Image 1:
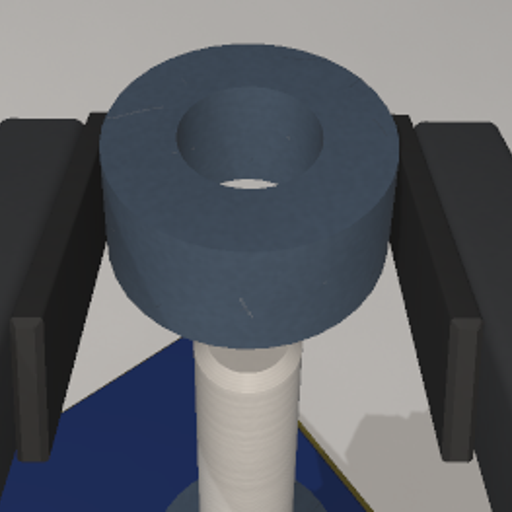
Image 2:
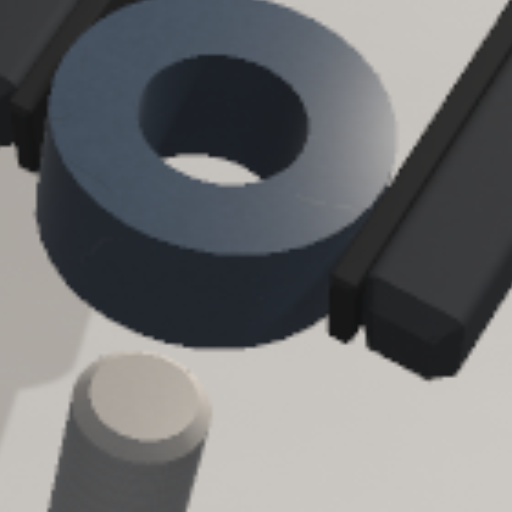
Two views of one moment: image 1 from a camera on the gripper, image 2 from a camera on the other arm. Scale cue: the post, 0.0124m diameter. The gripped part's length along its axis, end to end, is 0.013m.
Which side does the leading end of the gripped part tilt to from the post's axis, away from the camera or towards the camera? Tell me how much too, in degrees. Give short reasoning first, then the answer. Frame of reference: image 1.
If it were straight, the gripped part would be seen about 40° from end-on
It's seen about 42° from end-on
Its rear end leans 42 - 40 = 2° away from the camera, so its leading end points towards the camera
=> 2° towards
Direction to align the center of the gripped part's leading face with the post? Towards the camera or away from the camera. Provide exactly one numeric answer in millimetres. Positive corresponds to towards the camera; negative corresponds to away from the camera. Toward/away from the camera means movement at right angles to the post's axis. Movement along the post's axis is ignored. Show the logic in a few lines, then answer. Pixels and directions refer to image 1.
Image 1: leading end at (248, 229), post at (248, 334)
Image 2: leading end at (201, 218), post at (143, 396)
Let g be the gap along the axis, d the offset away from image 1's camera, and s the offset to the right in image 1
s ≈ -0.1 mm
In image 1 it looks 9.7 mm out along the axis: 0.58 g + 0.82 d = 9.7
In image 2 it looks 15.5 mm out along the axis: 0.62 g - 0.74 d + 0.27 s = 15.5
Solving: g = 21.2 mm, d = -3.2 mm
=> -3.2
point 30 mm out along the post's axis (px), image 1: (250, 143)
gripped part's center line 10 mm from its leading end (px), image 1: (249, 154)
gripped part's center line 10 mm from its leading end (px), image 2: (218, 139)
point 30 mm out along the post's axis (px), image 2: (197, 170)
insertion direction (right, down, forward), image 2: [-0.06, 0.63, 0.78]
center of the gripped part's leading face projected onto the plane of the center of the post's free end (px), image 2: (163, 374)
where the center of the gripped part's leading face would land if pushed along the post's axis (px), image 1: (246, 360)
